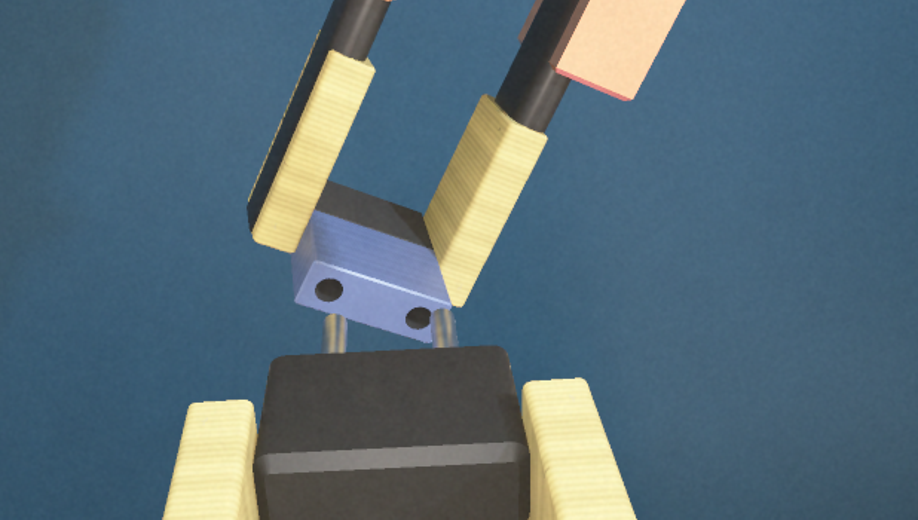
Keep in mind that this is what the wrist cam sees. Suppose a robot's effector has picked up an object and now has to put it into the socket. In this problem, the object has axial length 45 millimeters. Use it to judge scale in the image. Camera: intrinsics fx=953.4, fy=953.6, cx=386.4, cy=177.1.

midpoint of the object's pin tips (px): [388, 319]
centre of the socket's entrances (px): [374, 304]
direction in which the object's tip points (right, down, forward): [-0.01, -0.41, 0.91]
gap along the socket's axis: 11.4 mm
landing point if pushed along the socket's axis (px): [380, 283]
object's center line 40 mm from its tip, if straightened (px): [426, 488]
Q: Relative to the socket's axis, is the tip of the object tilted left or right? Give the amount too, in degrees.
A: right, 6°
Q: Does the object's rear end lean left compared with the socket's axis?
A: yes
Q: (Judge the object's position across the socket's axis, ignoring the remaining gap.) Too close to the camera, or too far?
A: Too close.
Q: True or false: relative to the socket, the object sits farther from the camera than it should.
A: False
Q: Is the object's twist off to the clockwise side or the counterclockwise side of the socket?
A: counterclockwise
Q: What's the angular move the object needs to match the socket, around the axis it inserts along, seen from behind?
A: 28 degrees clockwise
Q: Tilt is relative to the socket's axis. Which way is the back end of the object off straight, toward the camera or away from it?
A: Toward the camera, by 5°.
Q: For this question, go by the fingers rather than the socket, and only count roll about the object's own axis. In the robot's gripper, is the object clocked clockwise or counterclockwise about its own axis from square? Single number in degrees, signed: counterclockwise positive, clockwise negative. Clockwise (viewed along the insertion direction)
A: 0
